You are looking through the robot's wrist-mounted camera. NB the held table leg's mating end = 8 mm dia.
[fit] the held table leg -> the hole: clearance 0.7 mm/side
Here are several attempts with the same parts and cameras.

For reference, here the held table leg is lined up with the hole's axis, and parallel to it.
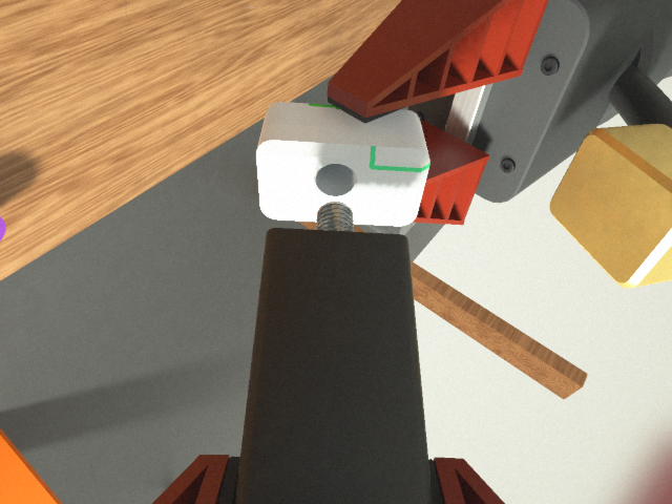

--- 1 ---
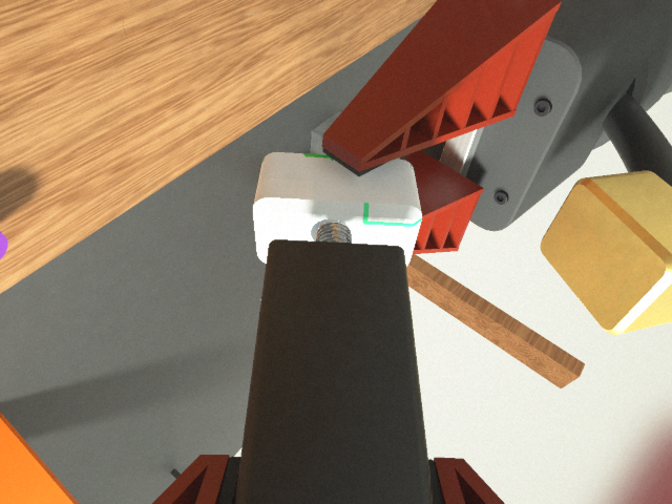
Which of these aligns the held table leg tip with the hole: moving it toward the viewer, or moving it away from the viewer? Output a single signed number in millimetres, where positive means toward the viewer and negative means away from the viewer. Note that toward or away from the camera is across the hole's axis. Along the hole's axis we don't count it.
-5
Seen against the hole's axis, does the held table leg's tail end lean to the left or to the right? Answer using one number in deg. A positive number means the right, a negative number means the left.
0
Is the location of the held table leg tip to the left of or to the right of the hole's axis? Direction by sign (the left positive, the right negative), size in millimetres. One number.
-1
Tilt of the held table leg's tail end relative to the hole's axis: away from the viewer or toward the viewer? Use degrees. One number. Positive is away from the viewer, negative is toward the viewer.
-8
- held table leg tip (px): (333, 233)
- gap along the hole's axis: 5 mm

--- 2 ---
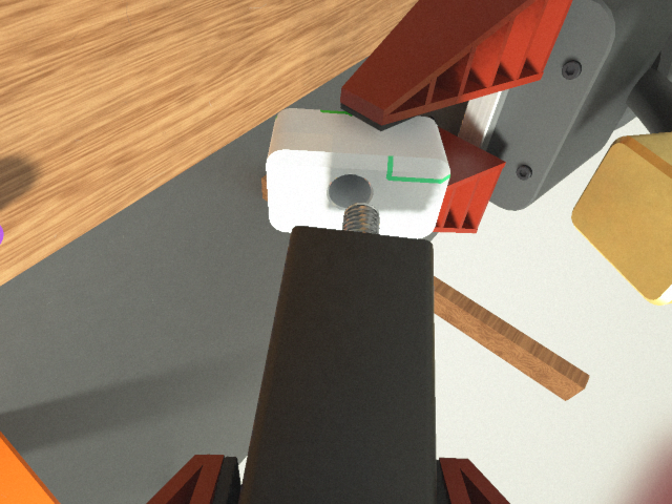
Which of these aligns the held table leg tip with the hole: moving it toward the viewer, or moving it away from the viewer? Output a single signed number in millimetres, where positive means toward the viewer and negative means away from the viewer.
2
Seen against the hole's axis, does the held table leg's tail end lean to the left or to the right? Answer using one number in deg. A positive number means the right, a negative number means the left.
-5
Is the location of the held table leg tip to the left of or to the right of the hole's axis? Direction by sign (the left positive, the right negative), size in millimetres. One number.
-2
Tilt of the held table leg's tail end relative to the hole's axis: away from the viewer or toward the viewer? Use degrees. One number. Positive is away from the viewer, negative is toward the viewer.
0
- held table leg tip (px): (361, 215)
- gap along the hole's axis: 5 mm

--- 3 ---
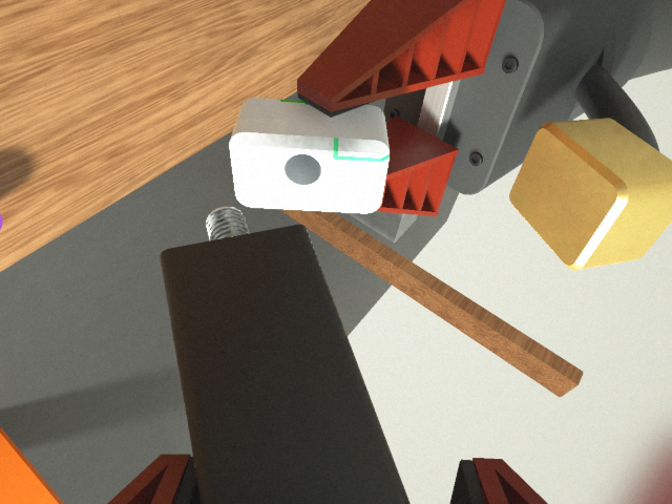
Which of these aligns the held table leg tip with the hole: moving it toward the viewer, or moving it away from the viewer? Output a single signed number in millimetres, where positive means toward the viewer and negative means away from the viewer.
-1
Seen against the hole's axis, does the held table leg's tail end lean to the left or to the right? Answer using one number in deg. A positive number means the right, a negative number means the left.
20
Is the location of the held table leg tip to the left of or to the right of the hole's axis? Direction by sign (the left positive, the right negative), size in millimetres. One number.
15
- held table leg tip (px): (225, 220)
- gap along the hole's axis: 24 mm

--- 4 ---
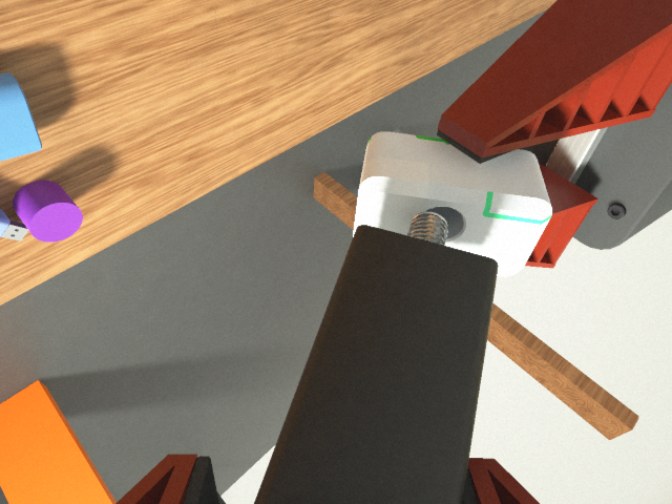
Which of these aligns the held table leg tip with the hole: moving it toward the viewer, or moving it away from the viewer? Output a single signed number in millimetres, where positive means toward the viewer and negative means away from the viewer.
-1
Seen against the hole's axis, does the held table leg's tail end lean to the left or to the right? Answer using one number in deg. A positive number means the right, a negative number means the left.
-9
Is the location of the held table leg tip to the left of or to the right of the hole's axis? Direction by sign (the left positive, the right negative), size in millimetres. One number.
2
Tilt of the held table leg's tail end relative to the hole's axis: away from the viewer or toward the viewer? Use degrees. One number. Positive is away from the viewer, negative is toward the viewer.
-2
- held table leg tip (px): (429, 225)
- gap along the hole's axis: 1 mm

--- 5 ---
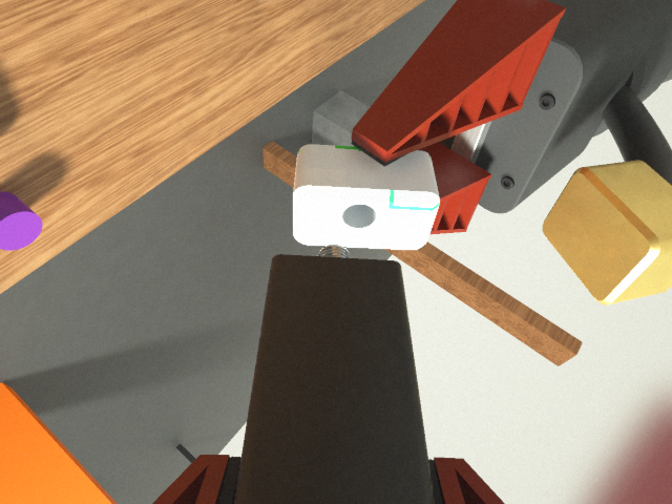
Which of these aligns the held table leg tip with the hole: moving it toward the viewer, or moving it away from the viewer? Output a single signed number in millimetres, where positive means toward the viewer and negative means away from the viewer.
-8
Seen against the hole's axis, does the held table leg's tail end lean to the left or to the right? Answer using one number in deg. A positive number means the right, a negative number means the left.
1
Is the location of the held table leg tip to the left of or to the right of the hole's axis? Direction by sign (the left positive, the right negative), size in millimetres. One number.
6
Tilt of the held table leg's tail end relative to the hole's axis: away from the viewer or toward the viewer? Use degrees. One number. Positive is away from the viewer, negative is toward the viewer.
-17
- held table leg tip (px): (333, 257)
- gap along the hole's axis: 20 mm
